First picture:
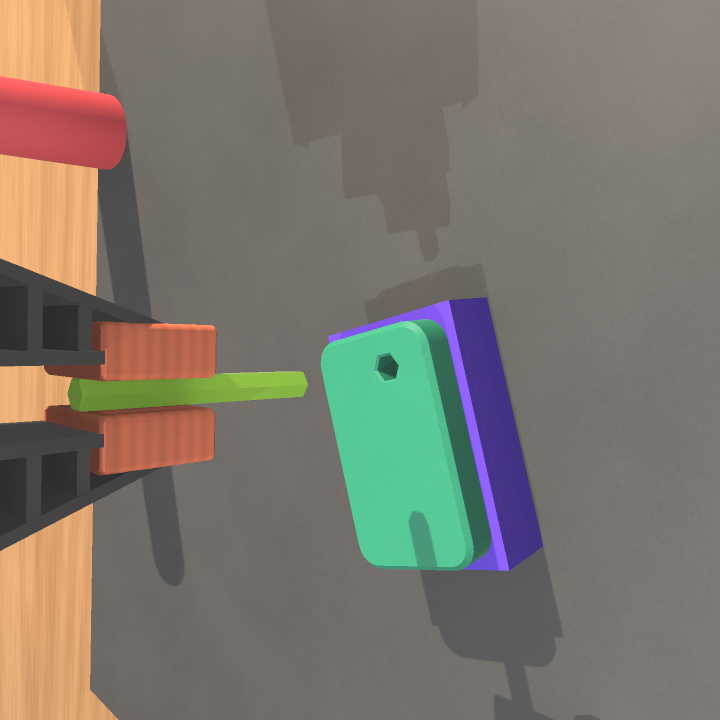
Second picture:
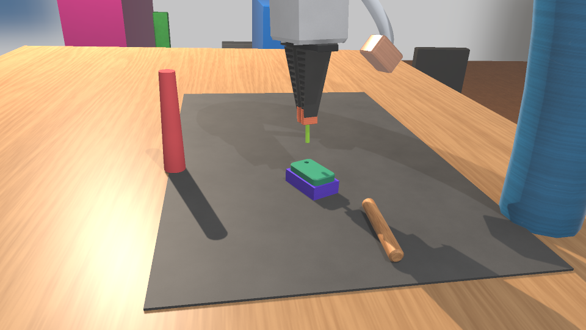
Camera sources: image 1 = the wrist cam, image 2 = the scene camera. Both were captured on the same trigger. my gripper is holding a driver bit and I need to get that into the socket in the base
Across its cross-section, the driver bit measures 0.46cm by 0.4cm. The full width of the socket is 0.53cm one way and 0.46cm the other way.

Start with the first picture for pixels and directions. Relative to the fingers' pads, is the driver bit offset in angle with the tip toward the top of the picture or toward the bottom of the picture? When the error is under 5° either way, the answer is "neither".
neither
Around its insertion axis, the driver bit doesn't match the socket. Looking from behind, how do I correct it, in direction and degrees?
Counter-clockwise by 13°
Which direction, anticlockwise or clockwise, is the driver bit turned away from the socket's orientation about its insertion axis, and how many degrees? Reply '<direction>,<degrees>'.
clockwise,13
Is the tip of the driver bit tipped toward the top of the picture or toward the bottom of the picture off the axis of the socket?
down
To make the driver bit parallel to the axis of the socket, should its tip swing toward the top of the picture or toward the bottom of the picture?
up
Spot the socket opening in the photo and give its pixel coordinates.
(386, 368)
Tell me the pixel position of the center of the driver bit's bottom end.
(299, 383)
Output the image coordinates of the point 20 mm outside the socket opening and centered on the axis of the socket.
(310, 382)
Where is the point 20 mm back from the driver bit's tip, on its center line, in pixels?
(194, 388)
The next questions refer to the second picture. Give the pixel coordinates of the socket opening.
(306, 162)
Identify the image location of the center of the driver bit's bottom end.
(307, 142)
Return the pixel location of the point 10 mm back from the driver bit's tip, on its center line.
(307, 133)
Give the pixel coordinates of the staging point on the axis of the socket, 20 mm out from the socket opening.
(307, 144)
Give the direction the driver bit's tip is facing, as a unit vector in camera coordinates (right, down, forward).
[0.02, 0.94, 0.34]
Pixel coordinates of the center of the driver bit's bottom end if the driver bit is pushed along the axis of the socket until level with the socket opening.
(306, 162)
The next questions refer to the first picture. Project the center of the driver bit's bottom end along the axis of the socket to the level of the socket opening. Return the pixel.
(385, 367)
